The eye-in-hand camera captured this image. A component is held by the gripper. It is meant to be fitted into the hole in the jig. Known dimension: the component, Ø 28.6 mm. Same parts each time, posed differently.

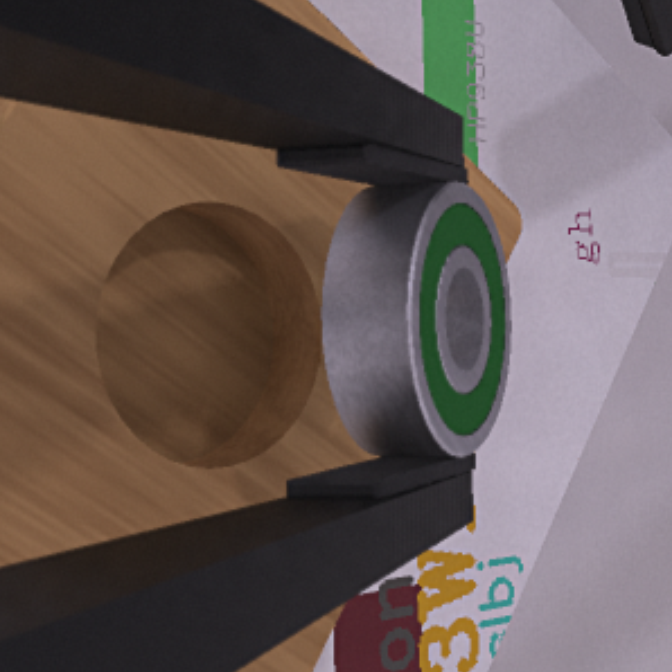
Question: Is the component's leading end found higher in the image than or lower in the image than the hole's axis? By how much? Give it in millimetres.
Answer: 1.1 mm higher
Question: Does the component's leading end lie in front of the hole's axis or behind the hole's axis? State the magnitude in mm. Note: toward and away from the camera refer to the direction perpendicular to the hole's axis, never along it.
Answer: 8.7 mm behind
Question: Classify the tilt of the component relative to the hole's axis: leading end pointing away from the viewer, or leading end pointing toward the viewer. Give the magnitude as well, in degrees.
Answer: 26° toward

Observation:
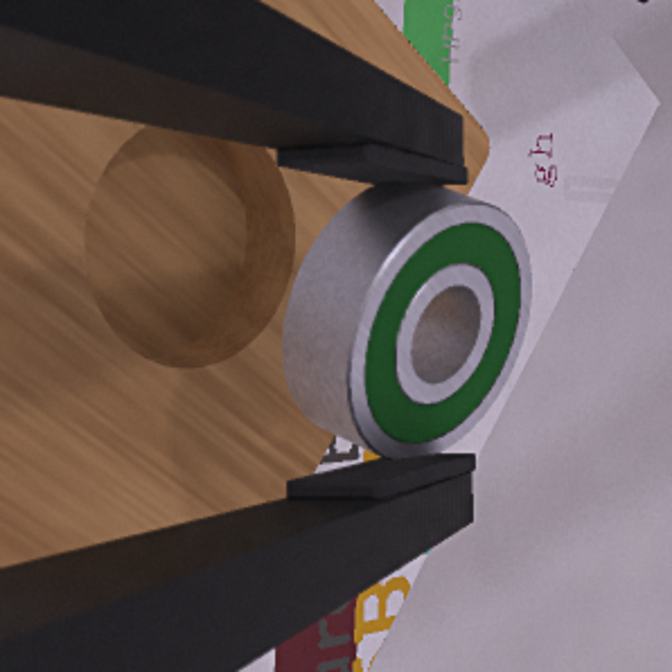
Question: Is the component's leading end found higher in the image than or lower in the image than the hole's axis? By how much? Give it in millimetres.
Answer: 4.7 mm lower
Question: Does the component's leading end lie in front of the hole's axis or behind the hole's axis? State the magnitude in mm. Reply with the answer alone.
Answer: 5.4 mm behind
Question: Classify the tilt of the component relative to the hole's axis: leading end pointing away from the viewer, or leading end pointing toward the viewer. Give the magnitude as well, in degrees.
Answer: 7° toward

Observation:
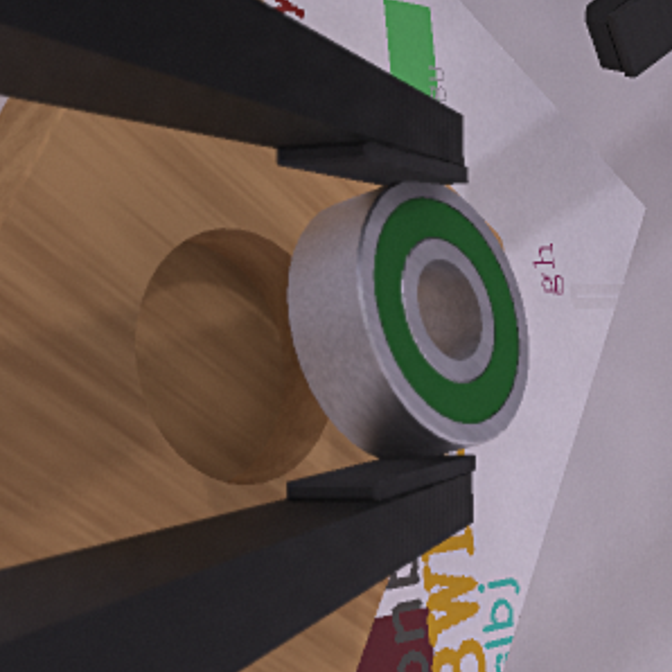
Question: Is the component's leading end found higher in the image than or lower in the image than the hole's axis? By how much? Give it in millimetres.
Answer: 0.1 mm higher
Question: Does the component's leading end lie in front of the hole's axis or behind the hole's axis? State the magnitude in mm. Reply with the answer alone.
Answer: 2.1 mm behind
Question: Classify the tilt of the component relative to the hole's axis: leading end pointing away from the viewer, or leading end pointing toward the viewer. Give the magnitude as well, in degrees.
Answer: 7° toward

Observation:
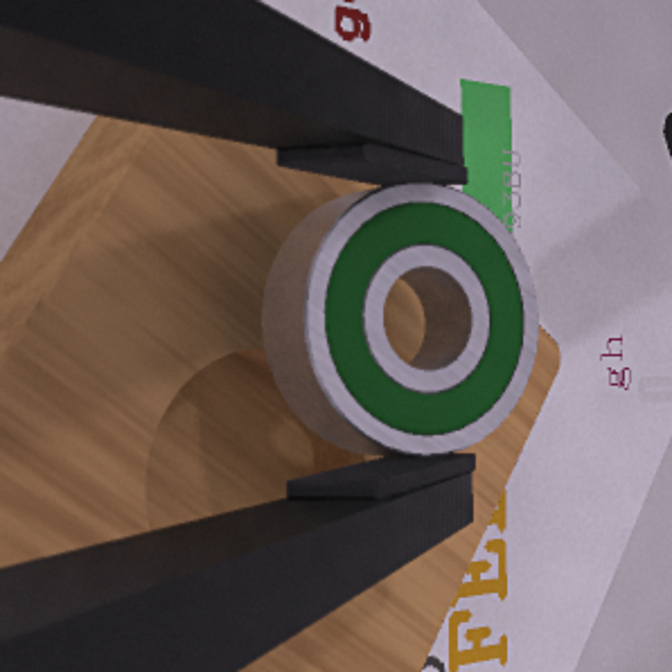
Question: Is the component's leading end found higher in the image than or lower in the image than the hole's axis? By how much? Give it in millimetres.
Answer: 17.3 mm higher
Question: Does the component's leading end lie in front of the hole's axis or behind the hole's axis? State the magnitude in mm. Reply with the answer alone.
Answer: 7.7 mm behind
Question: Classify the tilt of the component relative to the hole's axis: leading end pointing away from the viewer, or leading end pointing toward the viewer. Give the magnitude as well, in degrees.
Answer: 10° away

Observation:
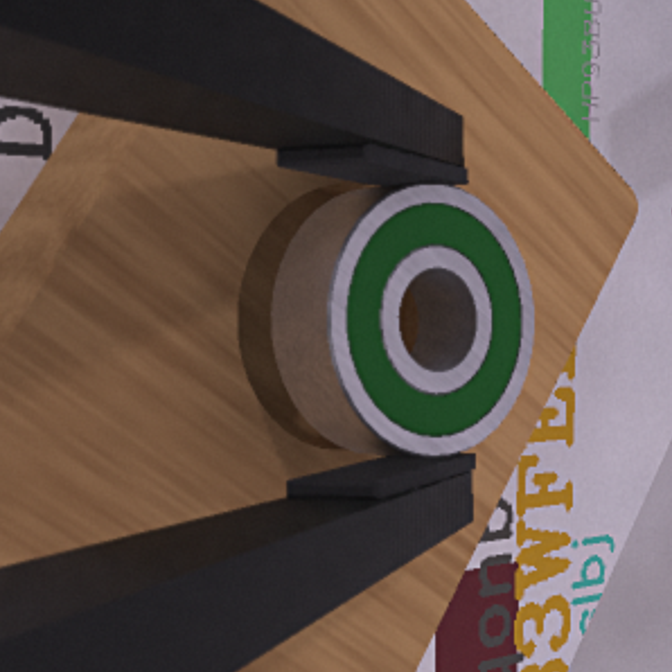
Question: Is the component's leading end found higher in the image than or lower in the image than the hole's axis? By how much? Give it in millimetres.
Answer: 0.2 mm lower
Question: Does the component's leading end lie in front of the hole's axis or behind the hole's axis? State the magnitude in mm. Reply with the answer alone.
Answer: 0.0 mm
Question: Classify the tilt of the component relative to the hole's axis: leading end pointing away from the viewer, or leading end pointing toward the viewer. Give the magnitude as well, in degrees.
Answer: 0°

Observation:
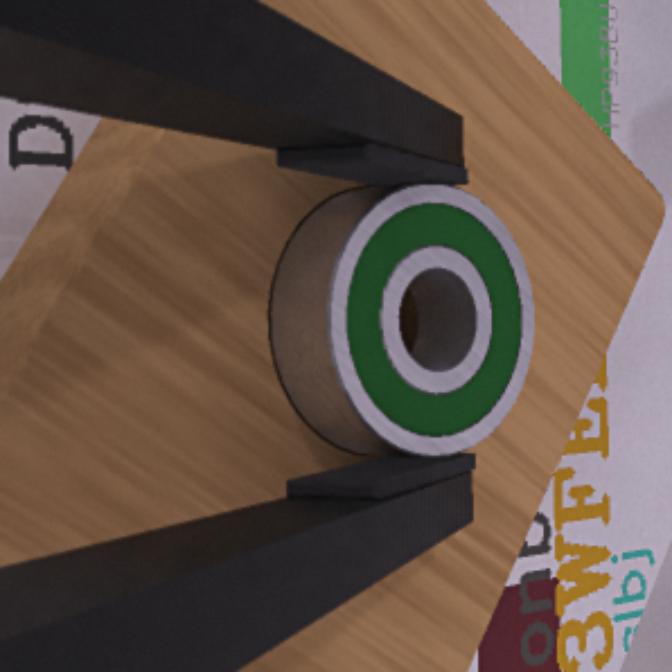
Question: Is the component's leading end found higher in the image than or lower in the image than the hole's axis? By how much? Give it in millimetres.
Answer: 0.0 mm
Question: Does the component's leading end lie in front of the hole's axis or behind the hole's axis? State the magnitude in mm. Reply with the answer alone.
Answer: 0.0 mm
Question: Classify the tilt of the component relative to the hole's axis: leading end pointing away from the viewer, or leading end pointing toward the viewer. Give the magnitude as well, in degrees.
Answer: 0°

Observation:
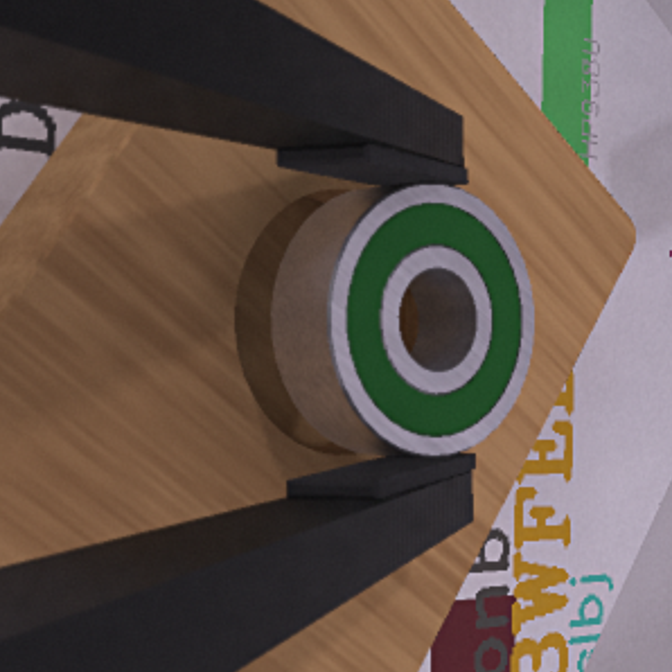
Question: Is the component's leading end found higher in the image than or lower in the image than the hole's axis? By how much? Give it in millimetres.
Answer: 0.0 mm
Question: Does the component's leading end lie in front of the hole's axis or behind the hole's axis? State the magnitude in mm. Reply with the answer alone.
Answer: 0.0 mm
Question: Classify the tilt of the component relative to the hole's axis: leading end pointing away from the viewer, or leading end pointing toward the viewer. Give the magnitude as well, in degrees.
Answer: 0°

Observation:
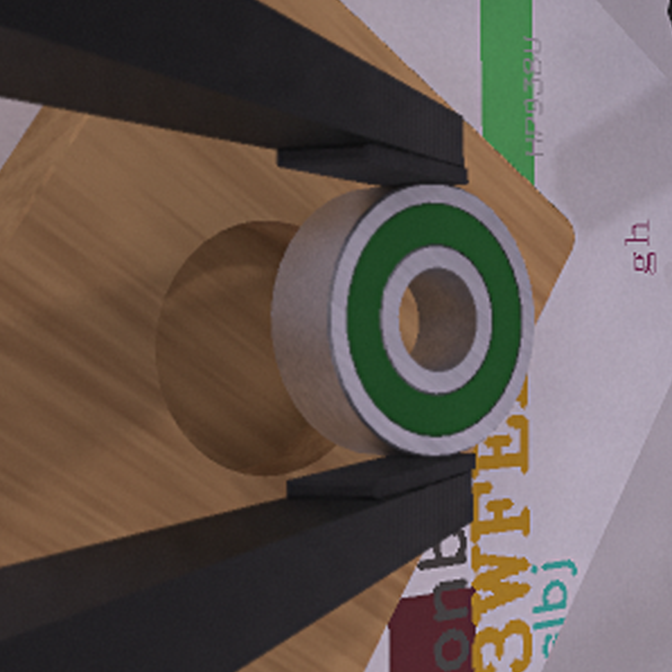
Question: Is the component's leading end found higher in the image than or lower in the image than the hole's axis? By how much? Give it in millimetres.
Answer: 3.0 mm higher
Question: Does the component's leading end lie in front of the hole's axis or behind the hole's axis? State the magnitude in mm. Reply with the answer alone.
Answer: 2.5 mm behind
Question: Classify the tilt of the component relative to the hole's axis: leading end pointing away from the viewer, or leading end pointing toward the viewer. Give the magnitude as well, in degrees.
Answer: 3° toward
